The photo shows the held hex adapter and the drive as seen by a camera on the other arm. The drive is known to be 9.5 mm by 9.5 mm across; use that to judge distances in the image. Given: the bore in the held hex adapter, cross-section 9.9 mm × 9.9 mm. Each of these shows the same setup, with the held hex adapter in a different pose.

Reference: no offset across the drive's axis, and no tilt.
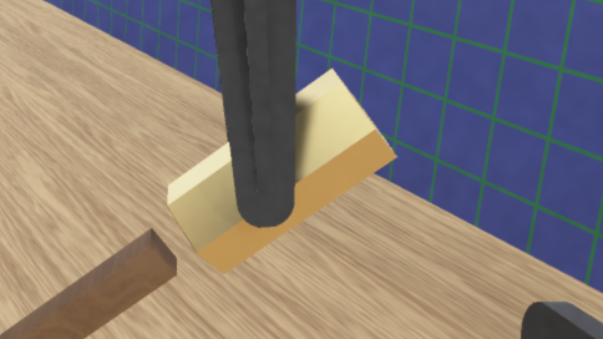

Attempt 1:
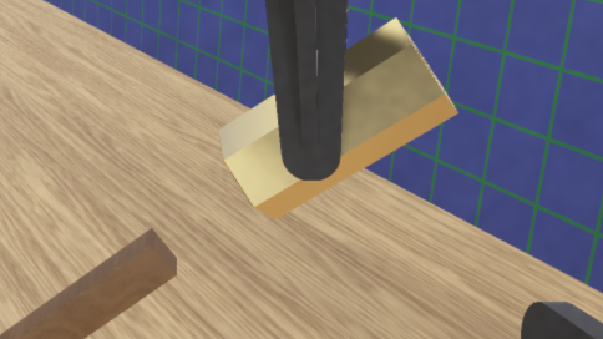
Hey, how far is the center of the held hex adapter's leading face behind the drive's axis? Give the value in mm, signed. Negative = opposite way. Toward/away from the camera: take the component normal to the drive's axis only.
1.7
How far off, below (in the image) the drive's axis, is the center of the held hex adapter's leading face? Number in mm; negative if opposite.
-3.4
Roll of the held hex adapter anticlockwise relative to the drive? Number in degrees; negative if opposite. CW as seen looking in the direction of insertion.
14
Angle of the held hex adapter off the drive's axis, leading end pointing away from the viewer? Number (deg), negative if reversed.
5
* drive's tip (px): (163, 251)
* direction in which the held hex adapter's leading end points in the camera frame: [-0.80, 0.52, 0.29]

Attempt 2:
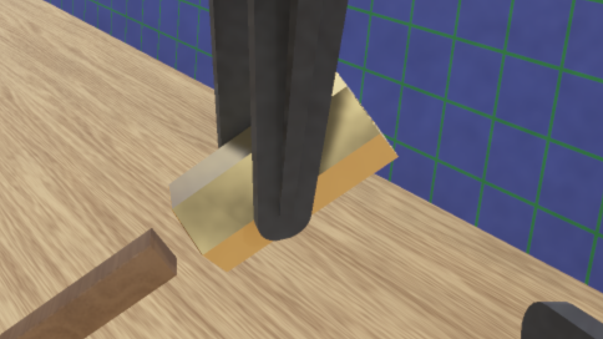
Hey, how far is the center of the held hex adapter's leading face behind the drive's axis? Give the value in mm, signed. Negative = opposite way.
1.4
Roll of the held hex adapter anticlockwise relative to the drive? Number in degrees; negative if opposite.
7
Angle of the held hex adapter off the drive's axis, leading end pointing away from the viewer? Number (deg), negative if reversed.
0
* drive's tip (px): (163, 251)
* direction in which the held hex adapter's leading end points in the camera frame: [-0.79, 0.58, 0.20]

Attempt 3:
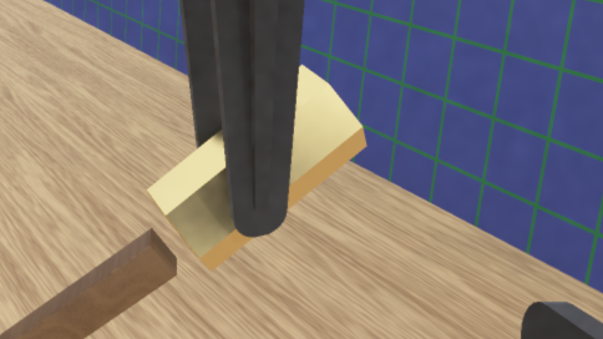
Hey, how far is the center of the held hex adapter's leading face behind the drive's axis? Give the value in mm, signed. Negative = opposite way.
0.6
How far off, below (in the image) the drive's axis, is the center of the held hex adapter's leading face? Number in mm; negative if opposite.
-1.7
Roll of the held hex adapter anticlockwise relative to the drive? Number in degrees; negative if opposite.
19
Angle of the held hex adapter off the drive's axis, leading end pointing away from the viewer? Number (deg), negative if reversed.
-13
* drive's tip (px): (163, 251)
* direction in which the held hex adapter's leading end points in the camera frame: [-0.78, 0.63, -0.02]

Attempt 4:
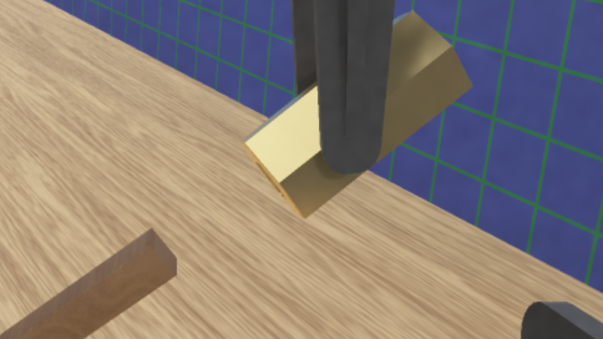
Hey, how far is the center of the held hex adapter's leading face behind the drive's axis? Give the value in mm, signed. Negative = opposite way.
-1.9
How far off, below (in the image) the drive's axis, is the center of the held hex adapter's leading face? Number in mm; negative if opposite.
0.5
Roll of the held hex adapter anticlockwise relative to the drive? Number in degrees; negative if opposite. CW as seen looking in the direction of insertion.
-13
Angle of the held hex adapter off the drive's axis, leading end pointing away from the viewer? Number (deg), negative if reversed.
-12
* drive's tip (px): (163, 251)
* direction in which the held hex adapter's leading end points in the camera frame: [-0.78, 0.62, 0.00]

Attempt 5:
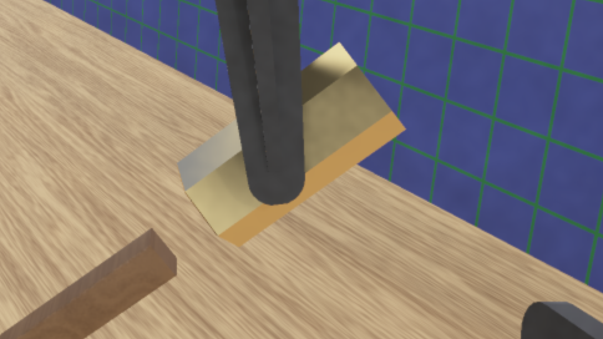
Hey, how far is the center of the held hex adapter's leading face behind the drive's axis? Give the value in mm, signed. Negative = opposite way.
3.4
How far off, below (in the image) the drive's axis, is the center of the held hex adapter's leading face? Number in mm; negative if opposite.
-2.8
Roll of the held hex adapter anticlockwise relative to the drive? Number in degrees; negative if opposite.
15
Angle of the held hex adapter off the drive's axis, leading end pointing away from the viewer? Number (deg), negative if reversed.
0
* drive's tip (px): (163, 251)
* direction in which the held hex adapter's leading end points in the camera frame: [-0.78, 0.59, 0.21]

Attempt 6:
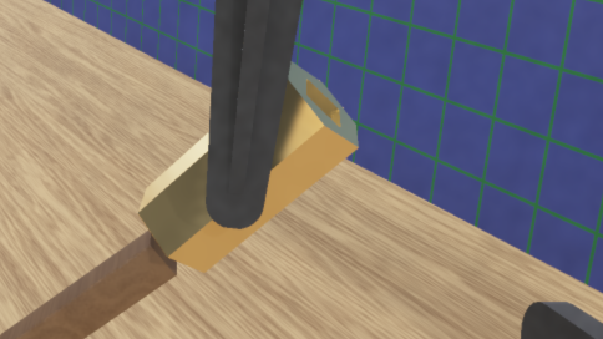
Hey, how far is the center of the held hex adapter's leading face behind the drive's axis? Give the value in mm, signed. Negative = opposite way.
1.2
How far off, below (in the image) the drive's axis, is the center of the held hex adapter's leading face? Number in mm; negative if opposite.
-2.5
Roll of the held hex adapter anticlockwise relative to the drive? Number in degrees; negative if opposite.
0
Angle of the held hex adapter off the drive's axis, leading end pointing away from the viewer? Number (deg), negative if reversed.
12
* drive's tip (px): (163, 251)
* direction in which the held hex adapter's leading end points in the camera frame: [-0.67, 0.63, 0.39]

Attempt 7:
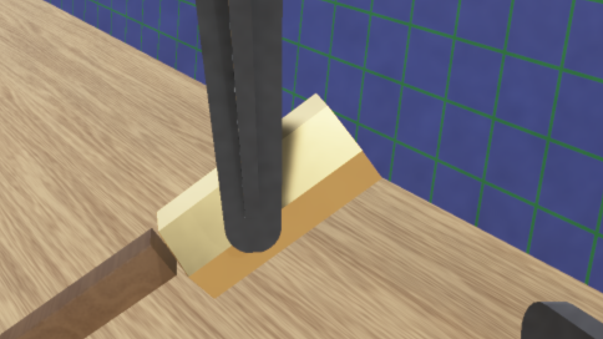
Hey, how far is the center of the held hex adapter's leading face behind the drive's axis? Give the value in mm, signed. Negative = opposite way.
1.0
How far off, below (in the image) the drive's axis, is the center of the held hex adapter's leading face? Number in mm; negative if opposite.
3.3
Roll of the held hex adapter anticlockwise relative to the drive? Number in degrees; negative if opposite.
0
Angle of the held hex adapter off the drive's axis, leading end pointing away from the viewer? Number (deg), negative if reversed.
-4
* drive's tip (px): (163, 251)
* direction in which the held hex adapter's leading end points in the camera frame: [-0.79, 0.60, 0.13]
